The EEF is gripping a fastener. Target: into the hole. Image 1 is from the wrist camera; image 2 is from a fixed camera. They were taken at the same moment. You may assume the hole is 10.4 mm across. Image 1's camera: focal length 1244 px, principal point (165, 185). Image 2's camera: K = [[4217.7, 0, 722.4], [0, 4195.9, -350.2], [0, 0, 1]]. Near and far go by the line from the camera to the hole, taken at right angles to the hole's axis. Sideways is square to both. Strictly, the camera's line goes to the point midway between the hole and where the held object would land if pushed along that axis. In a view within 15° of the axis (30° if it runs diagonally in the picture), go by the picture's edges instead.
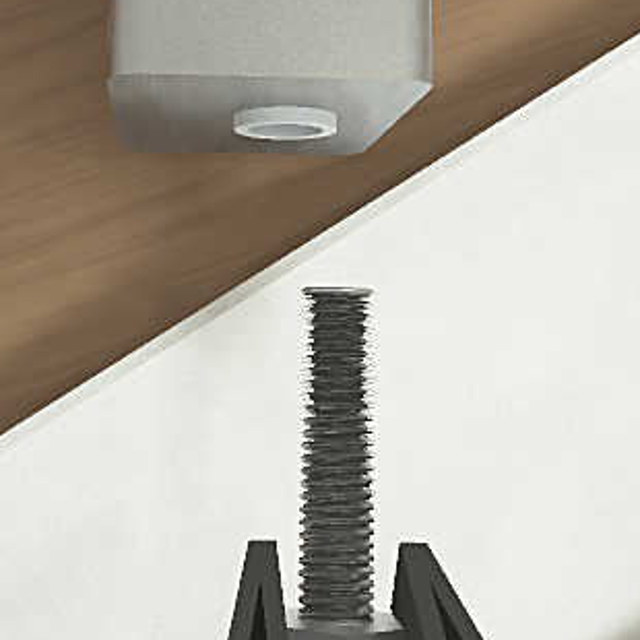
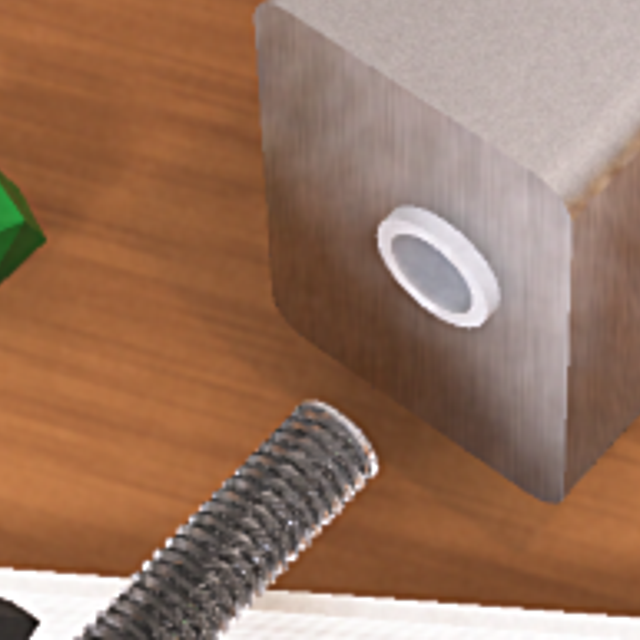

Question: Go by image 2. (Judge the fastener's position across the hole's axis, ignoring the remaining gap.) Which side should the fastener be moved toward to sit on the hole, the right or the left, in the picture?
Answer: left
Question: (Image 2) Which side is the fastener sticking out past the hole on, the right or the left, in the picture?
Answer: right
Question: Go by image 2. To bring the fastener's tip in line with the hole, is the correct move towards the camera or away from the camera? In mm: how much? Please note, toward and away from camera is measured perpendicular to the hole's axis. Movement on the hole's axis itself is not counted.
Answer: Away, 7 mm
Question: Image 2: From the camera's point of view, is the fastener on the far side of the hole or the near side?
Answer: The near side
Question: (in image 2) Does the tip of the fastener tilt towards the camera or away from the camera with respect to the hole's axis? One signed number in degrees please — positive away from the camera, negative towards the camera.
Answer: -0.4
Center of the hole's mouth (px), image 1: (285, 130)
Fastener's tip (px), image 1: (338, 288)
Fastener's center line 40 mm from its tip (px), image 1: (336, 603)
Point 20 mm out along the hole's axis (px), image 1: (284, 277)
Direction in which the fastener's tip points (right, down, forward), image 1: [0.02, -0.99, 0.12]
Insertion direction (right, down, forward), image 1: [0.02, -0.99, 0.13]
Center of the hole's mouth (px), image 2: (431, 273)
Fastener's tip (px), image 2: (340, 436)
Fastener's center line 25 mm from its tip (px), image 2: (160, 624)
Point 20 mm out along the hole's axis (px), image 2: (298, 411)
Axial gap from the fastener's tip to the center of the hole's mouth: 22 mm
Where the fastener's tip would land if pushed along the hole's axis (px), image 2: (485, 285)
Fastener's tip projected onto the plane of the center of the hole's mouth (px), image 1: (339, 126)
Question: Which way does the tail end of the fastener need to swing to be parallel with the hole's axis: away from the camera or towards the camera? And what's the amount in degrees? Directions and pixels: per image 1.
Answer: Towards, 0.3°
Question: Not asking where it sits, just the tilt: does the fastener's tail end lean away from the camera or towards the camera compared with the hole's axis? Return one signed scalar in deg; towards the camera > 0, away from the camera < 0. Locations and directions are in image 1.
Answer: -0.3
